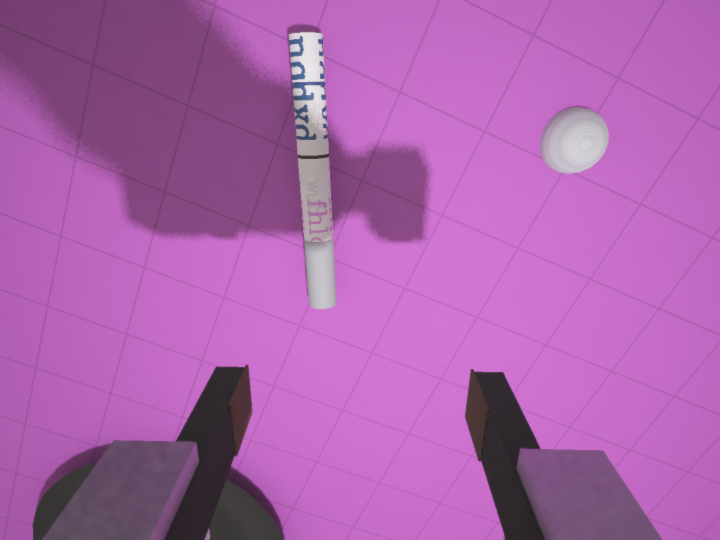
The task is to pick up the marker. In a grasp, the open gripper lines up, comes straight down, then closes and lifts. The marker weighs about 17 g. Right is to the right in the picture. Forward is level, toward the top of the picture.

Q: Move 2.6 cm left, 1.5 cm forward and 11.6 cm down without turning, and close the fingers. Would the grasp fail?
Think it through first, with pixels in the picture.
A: Open fingertips: [251, 237] and [379, 239]
Their height above the table: 0.7 cm
Way in: clear.
The fingers overlap it by 0.9 cm from their tips.
Width at the pads: 1.5 cm
Once gripped, the pads press on it head-on.
Weight: about 17 g
Center of mass: [315, 183], 3.0 cm horizontally from the middle of where it's gripped
The pads can hold that.
Answer: No

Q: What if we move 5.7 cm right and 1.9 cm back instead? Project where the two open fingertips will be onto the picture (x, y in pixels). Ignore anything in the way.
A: [422, 436] and [630, 441]

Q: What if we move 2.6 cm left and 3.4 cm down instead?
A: [204, 336] and [383, 339]

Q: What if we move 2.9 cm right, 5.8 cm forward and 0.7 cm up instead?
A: [333, 225] and [601, 230]

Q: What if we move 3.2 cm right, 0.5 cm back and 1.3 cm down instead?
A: [349, 379] and [548, 383]

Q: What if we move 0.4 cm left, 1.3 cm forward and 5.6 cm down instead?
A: [269, 285] and [434, 288]

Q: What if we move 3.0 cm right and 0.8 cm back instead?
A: [342, 409] and [555, 414]

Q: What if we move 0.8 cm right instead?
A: [273, 388] and [490, 393]

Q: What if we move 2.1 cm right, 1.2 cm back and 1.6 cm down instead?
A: [320, 388] and [511, 392]
